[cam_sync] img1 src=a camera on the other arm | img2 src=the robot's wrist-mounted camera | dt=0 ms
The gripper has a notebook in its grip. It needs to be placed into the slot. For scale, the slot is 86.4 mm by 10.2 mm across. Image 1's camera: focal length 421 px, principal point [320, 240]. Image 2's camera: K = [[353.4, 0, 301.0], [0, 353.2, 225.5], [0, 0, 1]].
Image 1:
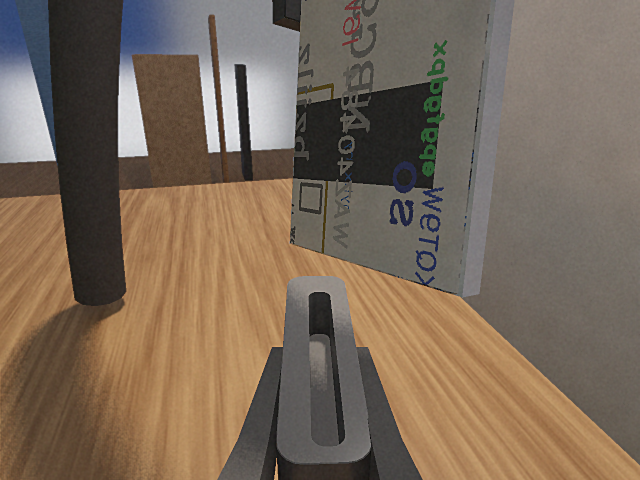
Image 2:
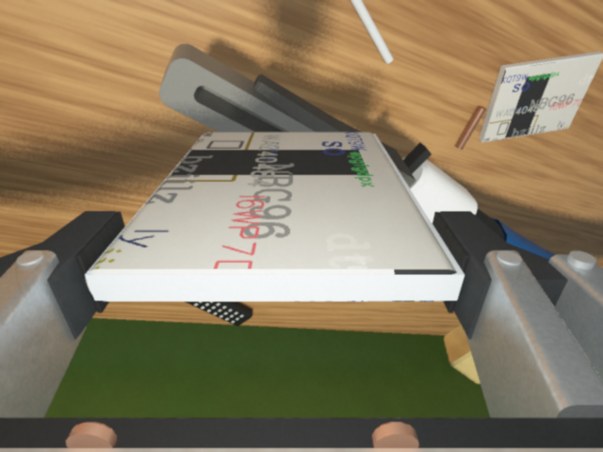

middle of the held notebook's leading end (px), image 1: [362, 263]
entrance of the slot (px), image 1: [322, 350]
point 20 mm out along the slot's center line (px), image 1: [323, 305]
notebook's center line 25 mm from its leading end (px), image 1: [368, 190]
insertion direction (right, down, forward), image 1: [0.00, 0.91, 0.41]
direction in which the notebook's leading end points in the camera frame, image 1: [-0.06, 0.99, 0.15]
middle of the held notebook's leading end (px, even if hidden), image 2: [288, 141]
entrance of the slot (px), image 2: [264, 127]
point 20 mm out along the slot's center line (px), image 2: [268, 144]
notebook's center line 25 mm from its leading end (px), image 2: [286, 158]
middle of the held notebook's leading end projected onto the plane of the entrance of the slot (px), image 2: [278, 109]
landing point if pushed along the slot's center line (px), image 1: [358, 351]
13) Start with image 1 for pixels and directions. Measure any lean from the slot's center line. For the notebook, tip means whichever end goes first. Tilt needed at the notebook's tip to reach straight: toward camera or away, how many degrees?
Away, 15°
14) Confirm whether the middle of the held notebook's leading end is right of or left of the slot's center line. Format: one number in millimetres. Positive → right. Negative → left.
13.6
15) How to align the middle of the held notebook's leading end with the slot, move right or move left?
left
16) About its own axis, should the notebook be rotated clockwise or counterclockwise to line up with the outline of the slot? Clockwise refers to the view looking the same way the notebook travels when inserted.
clockwise
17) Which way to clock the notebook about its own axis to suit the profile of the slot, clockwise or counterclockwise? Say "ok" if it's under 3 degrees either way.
clockwise
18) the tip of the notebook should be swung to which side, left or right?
right
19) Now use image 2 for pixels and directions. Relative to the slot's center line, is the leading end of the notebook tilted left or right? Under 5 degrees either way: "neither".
right
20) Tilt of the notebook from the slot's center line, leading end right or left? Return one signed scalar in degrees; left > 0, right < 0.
-8
